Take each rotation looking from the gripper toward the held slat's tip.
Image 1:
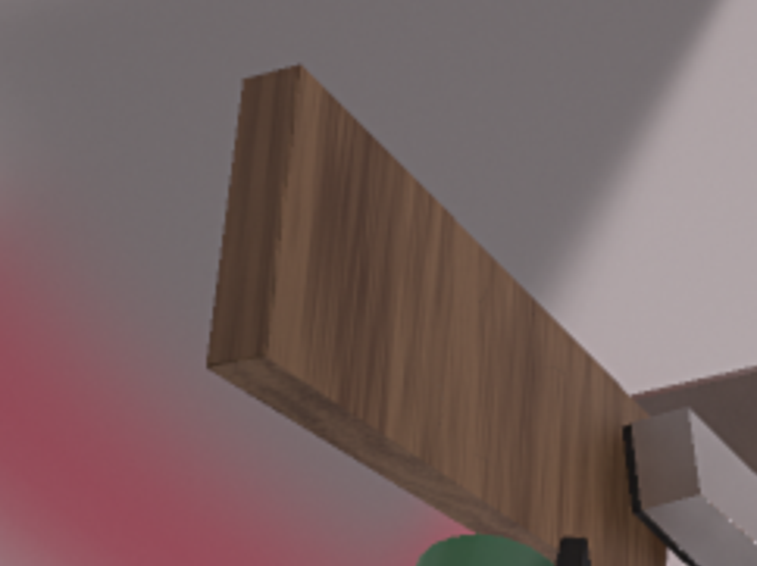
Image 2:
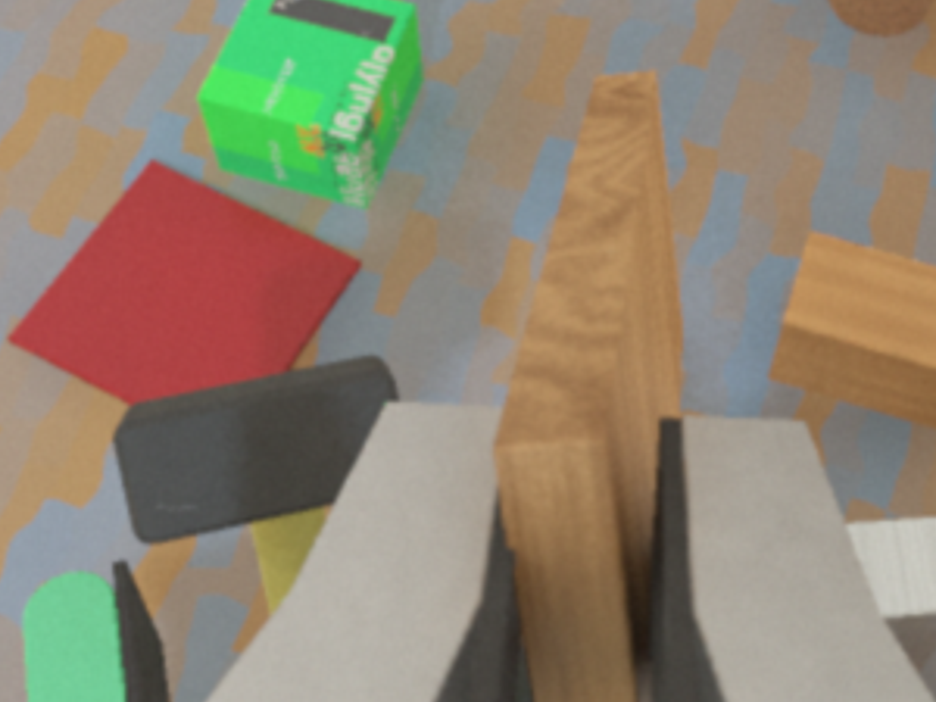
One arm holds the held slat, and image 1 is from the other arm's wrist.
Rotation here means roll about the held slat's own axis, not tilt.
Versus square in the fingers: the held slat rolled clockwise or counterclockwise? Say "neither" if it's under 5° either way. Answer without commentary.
counterclockwise
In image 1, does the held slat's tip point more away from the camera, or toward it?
toward
